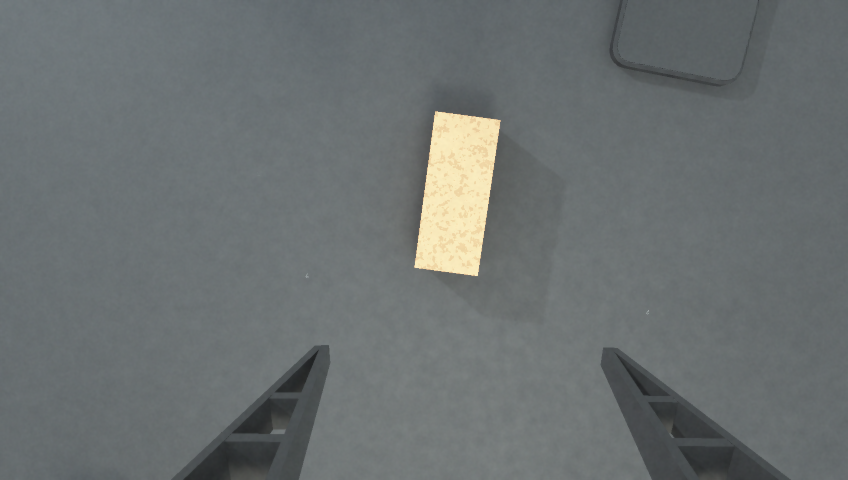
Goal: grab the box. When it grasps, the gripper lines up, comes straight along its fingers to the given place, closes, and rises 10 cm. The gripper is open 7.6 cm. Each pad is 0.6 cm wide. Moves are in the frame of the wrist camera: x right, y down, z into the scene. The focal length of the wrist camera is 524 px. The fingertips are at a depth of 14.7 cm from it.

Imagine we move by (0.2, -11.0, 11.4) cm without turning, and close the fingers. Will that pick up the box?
No
